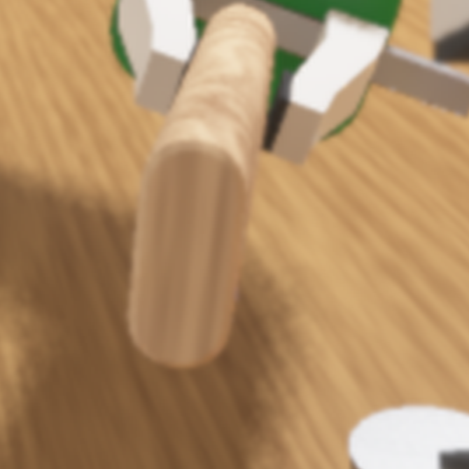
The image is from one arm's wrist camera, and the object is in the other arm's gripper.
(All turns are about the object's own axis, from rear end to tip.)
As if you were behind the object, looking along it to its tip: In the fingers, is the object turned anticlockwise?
no
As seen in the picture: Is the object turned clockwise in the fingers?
no
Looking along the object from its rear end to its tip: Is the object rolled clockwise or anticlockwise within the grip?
clockwise
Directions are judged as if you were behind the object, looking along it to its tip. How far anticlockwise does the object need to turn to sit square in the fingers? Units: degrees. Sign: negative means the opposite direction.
14
